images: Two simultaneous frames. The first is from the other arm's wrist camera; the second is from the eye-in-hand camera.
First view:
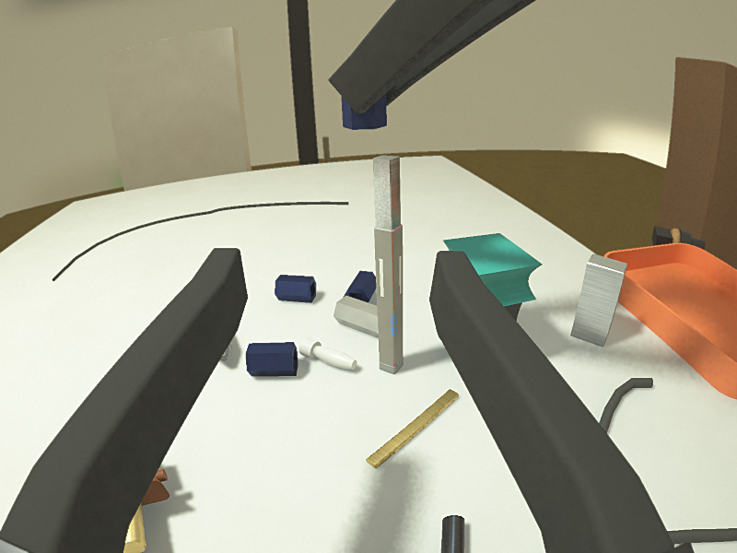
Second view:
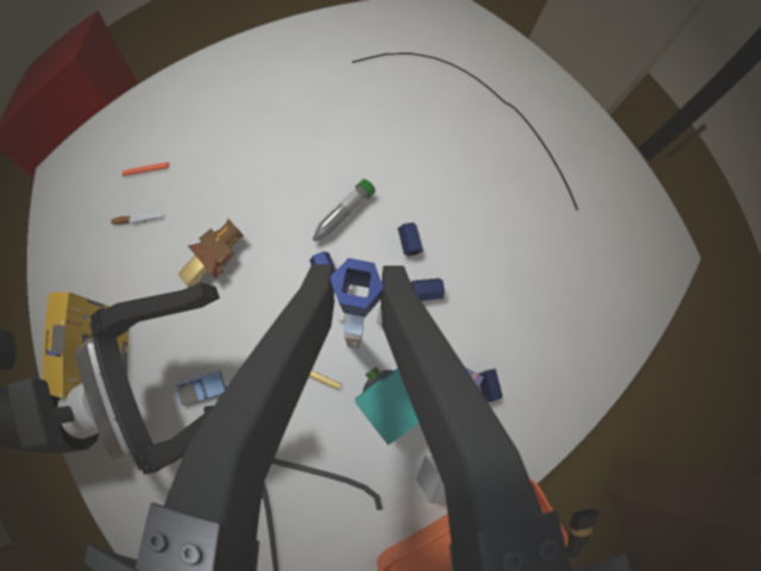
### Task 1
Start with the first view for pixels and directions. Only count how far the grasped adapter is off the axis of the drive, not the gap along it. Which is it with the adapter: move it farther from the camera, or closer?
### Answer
Move it closer to the camera, 5.6 mm.
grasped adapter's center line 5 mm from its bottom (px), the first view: [364, 116]
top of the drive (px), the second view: [354, 323]
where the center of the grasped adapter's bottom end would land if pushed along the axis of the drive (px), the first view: [366, 156]
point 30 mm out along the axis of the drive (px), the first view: [383, 93]
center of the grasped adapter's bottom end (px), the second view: [358, 296]
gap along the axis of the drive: 14.3 mm
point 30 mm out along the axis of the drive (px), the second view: [354, 314]
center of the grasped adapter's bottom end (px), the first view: [364, 126]
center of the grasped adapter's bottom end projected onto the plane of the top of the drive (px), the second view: [357, 303]
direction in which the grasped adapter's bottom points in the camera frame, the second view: [-0.05, 0.23, 0.97]
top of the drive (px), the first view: [386, 157]
